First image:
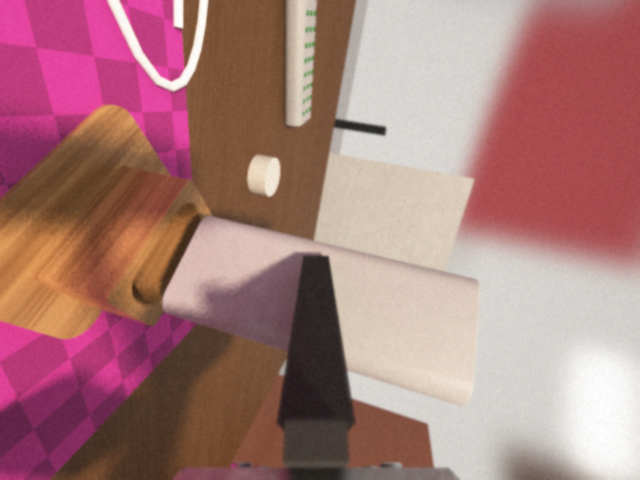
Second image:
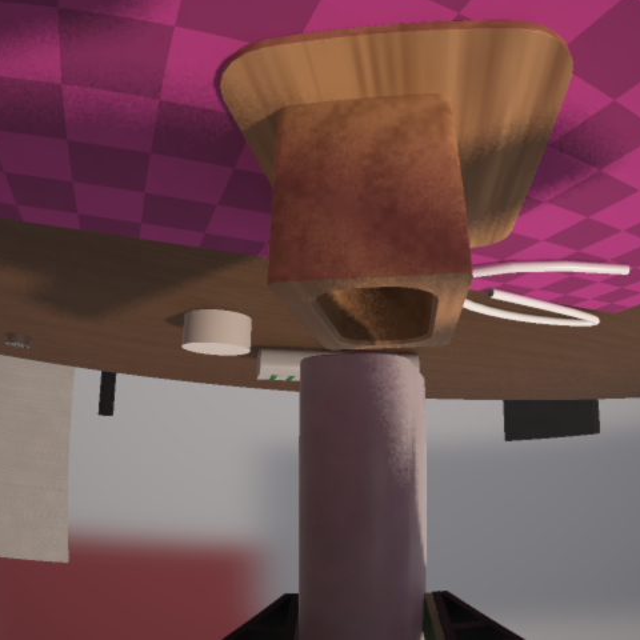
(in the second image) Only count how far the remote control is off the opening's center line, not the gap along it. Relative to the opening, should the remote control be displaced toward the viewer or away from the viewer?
Away from the viewer
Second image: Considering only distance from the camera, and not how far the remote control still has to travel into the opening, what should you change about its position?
Move it farther from the camera
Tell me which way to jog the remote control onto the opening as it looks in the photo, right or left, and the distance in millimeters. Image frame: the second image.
Right, 2.0 millimeters
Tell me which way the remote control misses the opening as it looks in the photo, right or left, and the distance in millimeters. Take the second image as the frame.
Left, 2.0 millimeters
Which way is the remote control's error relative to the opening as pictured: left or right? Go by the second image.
Left
